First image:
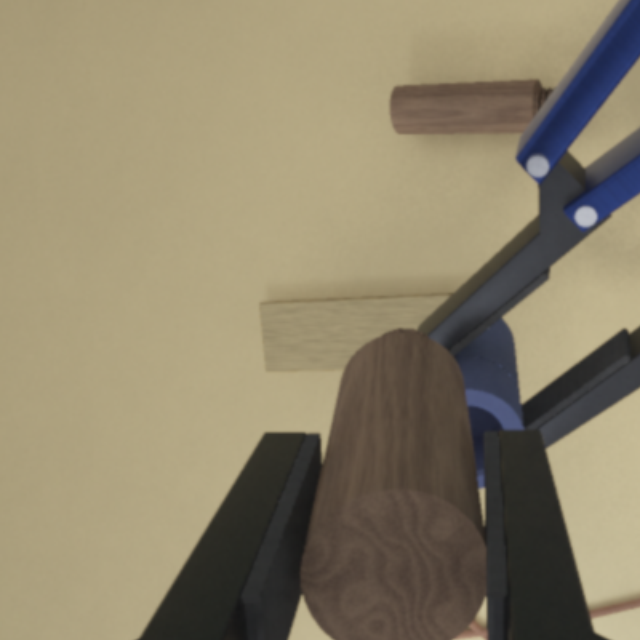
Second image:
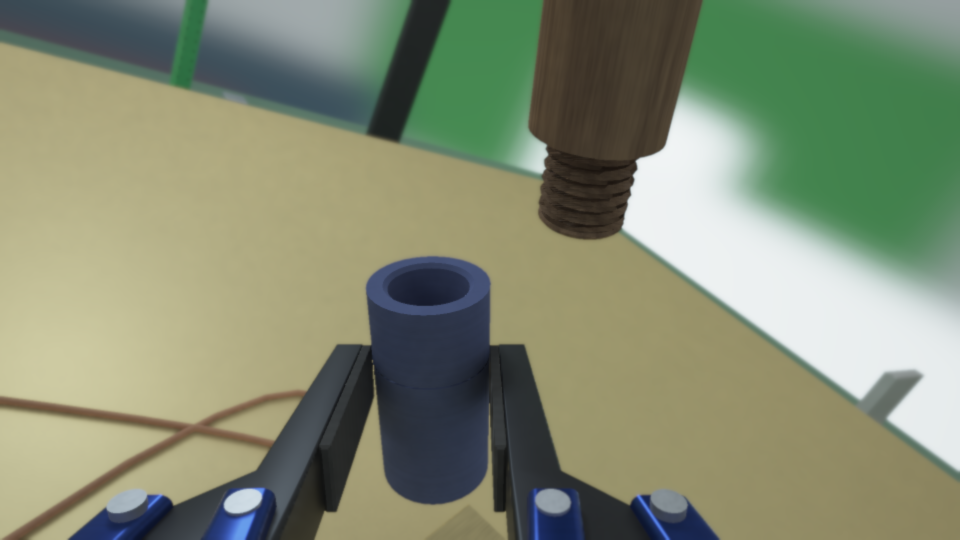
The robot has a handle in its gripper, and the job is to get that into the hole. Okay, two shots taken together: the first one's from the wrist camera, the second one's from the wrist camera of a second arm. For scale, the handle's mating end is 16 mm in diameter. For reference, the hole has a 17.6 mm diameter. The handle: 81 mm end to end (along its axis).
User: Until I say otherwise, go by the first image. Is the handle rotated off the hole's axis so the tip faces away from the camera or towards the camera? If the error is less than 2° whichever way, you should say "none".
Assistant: away
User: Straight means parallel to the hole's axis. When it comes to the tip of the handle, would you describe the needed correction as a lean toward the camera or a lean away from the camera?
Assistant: Toward
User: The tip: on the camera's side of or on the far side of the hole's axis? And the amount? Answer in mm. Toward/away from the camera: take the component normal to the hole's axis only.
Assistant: camera's side, 27.1 mm
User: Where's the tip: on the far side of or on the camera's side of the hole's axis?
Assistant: camera's side
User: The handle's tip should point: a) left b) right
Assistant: b
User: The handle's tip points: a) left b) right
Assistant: a
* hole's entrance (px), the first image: (467, 441)
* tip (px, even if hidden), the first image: (403, 365)
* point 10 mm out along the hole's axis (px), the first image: (466, 464)
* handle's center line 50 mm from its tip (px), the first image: (399, 467)
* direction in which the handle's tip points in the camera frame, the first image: [-0.10, -0.23, 0.97]
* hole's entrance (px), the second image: (428, 282)
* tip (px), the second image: (580, 218)
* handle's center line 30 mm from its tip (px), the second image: (612, 45)
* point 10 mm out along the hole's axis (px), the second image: (426, 239)
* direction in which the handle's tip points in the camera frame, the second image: [-0.06, 0.81, 0.58]
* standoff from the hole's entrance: 19.0 mm
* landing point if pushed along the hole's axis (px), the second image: (571, 309)
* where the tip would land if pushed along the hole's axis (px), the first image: (409, 328)
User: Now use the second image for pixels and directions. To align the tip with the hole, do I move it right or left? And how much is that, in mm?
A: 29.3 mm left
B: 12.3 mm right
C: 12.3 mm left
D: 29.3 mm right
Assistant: A
